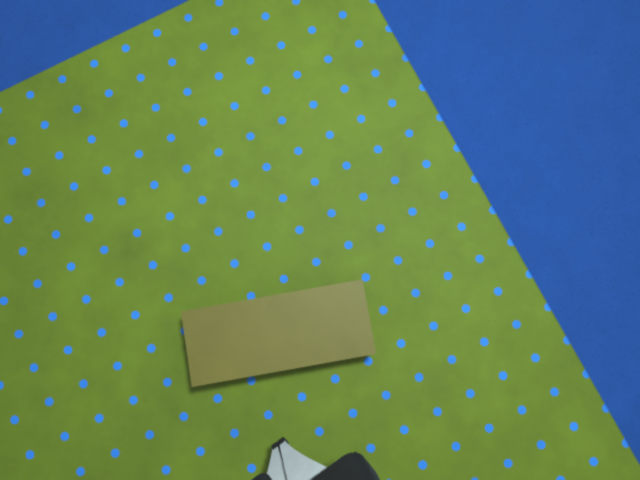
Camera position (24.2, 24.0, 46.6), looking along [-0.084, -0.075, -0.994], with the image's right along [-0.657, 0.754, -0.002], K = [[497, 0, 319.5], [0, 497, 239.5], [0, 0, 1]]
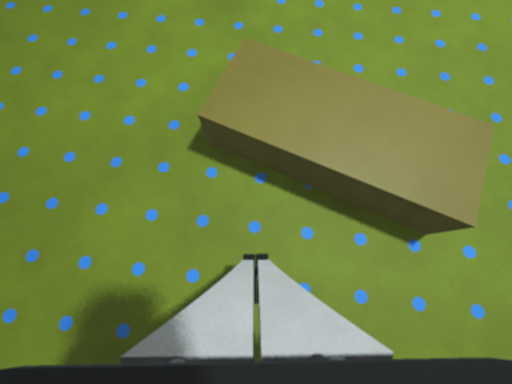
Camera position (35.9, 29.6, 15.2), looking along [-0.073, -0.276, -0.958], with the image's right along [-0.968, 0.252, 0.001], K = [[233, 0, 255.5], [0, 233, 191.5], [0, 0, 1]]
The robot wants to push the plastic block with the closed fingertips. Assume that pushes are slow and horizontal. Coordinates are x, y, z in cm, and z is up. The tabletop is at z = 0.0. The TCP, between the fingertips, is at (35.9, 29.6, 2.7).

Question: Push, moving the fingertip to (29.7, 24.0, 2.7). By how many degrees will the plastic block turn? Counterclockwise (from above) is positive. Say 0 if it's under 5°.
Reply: 0

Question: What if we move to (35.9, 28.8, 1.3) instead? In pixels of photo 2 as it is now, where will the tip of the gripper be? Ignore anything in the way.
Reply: (252, 247)

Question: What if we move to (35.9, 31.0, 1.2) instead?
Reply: (262, 287)
